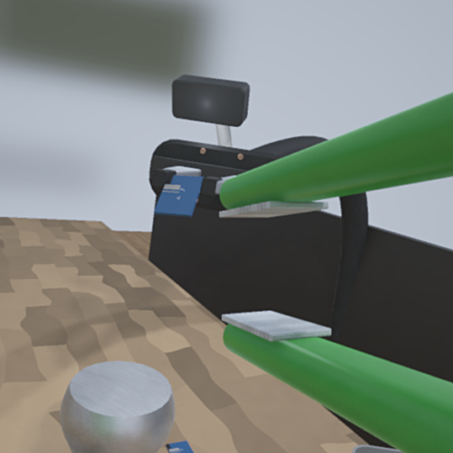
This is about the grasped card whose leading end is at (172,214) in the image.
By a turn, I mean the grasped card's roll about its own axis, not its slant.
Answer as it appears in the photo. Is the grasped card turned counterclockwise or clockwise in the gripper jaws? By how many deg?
9 degrees counterclockwise

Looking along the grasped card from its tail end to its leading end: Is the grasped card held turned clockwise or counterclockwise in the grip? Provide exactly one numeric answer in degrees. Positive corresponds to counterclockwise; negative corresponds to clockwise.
-9

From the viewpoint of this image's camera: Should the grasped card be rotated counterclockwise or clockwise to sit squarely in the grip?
clockwise

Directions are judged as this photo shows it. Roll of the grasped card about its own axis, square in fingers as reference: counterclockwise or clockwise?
counterclockwise
